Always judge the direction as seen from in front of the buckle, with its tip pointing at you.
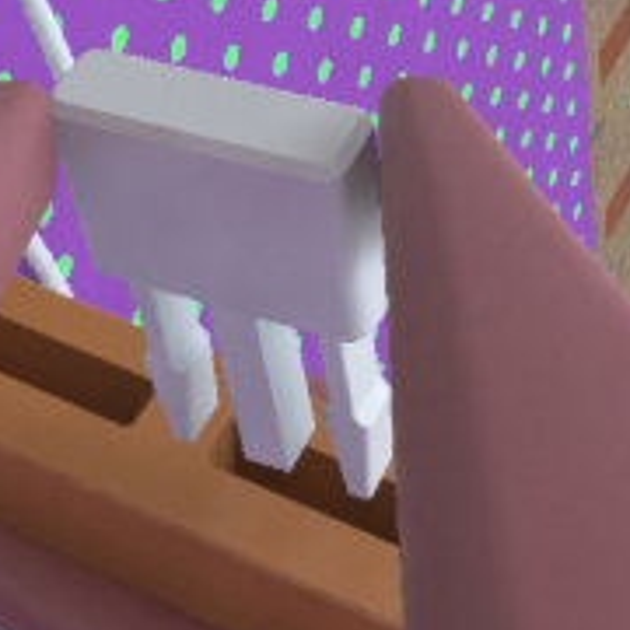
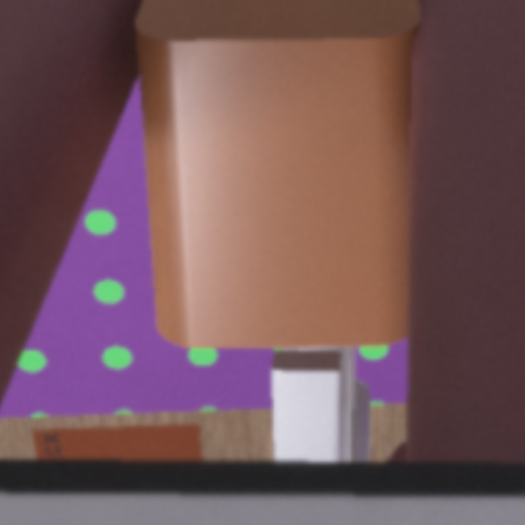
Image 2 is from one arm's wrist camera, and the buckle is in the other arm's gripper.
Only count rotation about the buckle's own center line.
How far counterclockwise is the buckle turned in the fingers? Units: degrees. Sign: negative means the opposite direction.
+25
